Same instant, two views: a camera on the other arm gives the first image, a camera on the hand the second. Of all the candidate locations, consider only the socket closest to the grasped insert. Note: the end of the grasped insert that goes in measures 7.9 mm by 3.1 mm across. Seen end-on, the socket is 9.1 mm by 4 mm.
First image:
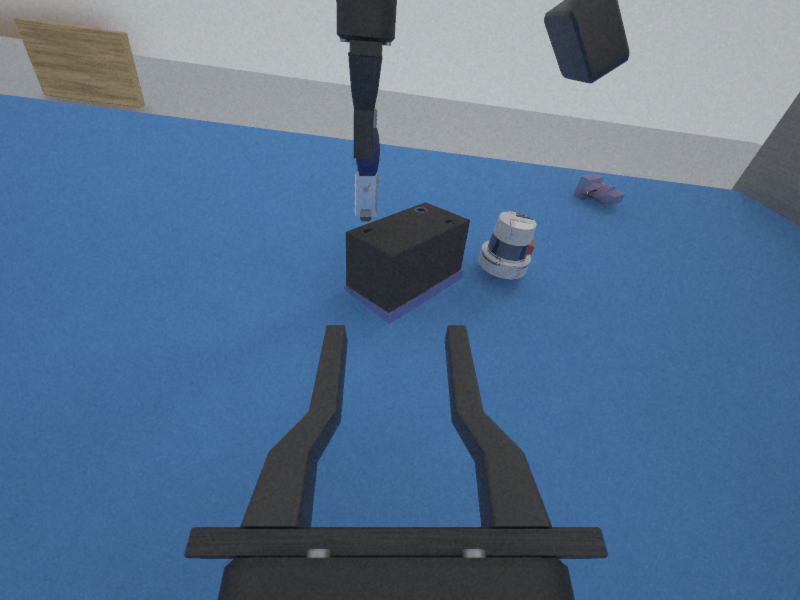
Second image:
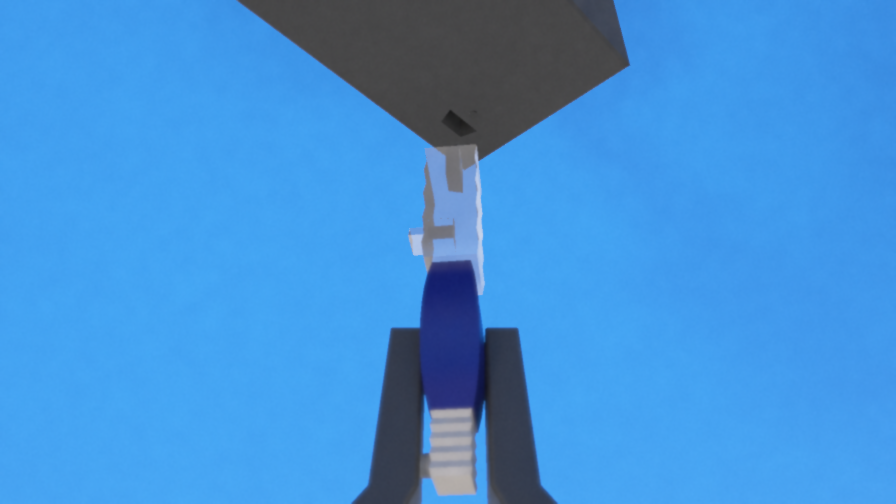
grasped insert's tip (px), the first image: (365, 221)
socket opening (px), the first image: (367, 230)
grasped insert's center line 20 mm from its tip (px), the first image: (366, 193)
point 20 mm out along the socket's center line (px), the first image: (368, 204)
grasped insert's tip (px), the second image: (454, 153)
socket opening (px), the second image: (457, 125)
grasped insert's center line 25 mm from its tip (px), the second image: (454, 242)
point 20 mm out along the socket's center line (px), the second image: (459, 192)
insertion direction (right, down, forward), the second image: [-0.02, -0.81, 0.59]
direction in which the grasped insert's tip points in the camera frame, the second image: [0.00, -0.80, 0.60]
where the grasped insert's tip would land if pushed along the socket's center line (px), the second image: (453, 130)
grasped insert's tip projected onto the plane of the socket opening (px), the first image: (365, 230)
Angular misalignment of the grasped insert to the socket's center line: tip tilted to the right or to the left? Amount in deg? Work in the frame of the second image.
right, 1°
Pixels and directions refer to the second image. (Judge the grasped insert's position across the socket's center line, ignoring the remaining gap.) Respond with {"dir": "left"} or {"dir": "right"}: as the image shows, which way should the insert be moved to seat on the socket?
{"dir": "right"}
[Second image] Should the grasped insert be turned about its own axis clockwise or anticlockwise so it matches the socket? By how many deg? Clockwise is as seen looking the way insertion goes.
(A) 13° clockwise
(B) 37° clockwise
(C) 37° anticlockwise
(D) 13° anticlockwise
C
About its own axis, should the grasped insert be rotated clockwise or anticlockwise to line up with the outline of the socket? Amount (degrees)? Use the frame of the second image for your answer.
anticlockwise, 37°
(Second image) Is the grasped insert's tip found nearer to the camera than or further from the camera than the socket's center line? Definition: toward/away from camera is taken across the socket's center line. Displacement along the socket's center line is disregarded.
further
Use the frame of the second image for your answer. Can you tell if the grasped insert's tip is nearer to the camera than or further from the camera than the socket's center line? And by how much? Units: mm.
further, 1.8 mm
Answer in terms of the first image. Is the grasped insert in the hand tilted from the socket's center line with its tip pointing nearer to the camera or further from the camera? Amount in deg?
nearer, 1°
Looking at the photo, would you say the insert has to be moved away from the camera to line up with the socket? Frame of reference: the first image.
No
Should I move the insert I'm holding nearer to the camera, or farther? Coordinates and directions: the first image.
I should move it nearer.
